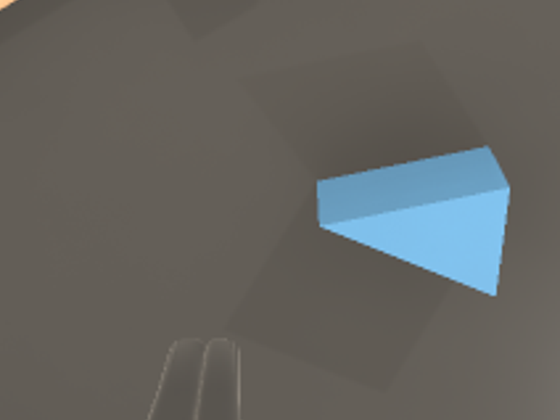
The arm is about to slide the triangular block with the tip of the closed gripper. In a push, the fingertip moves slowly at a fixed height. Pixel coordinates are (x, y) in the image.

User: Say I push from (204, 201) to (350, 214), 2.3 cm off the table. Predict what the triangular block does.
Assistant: It slides along with almost no turn.

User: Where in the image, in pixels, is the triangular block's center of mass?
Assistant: (434, 213)

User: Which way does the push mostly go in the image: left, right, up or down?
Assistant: right
